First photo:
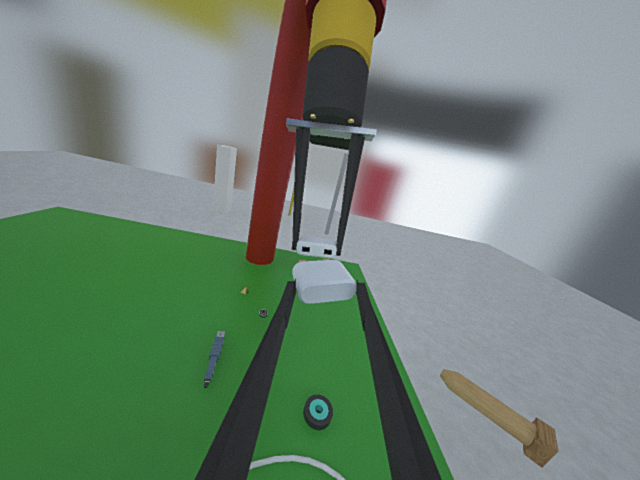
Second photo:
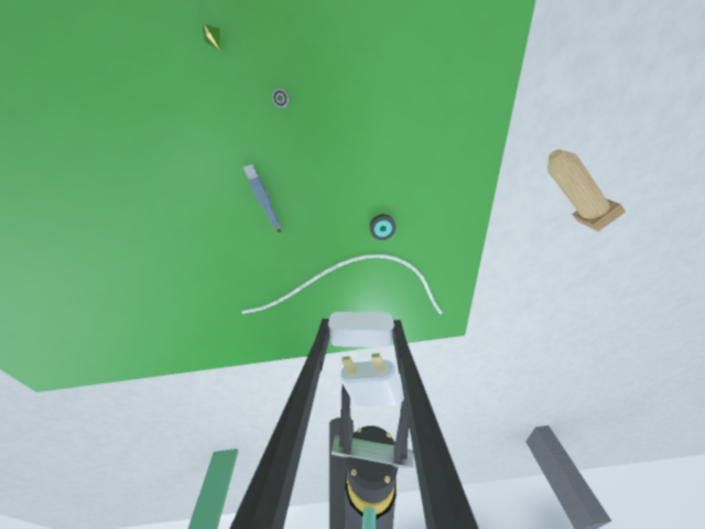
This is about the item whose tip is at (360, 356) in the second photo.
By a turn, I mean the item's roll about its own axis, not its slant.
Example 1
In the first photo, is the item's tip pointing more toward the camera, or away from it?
away
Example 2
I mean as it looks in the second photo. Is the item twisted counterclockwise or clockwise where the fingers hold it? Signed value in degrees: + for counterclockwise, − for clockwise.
3
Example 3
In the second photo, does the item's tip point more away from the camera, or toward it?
toward
